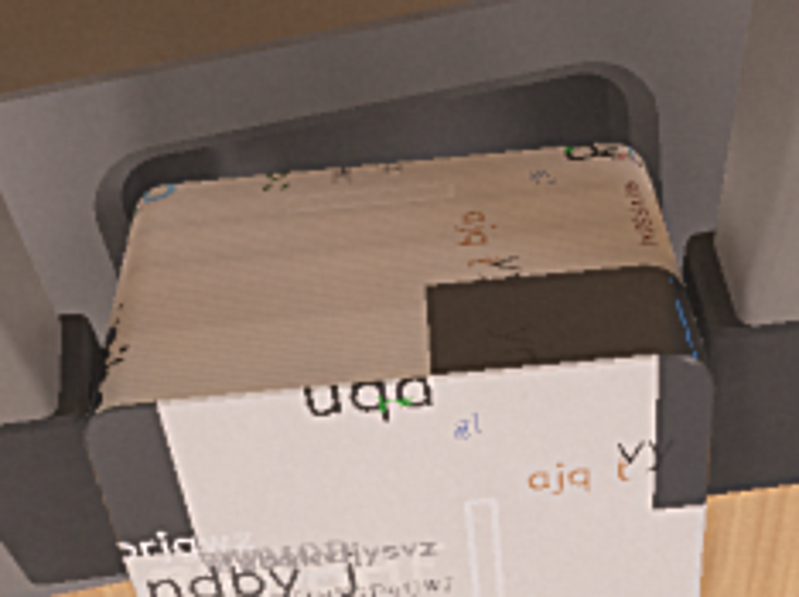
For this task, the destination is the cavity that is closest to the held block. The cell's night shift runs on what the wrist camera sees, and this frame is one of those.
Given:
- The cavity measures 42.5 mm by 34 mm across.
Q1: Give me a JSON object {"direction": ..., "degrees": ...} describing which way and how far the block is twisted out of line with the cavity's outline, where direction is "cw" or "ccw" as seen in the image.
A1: {"direction": "cw", "degrees": 4}
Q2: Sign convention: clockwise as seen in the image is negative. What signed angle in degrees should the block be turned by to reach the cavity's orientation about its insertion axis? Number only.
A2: 4
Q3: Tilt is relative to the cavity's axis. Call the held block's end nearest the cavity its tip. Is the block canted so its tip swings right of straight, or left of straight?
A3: Right
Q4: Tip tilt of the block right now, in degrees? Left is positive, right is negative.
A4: -4°
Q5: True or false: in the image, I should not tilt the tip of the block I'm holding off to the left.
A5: False
